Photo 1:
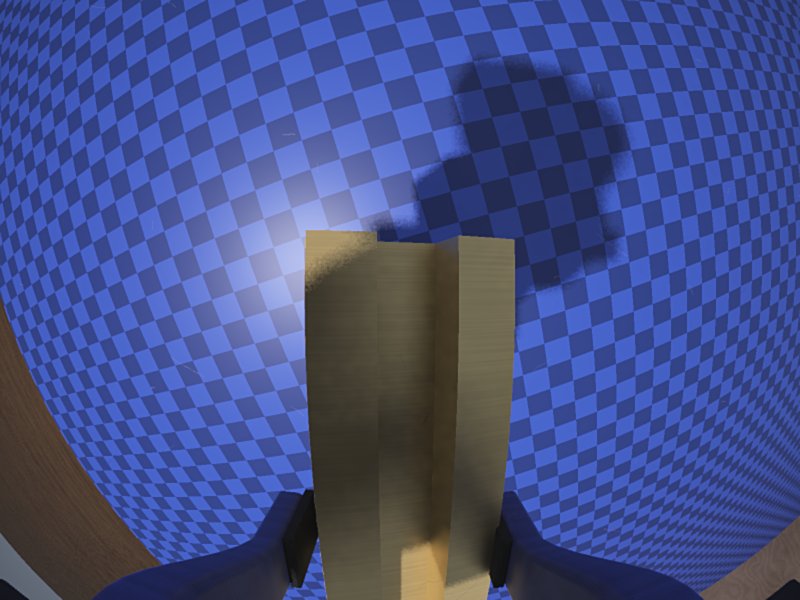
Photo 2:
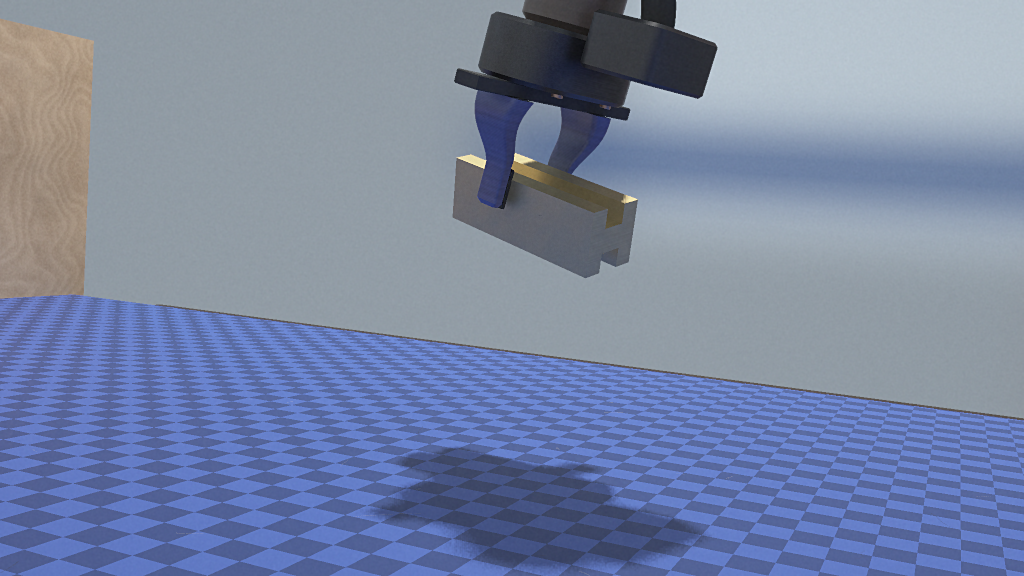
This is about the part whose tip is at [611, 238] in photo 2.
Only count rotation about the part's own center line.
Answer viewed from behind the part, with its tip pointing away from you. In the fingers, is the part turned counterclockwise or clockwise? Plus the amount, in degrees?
15° clockwise
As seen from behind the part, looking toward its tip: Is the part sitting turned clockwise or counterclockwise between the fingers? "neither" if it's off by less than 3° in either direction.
Clockwise
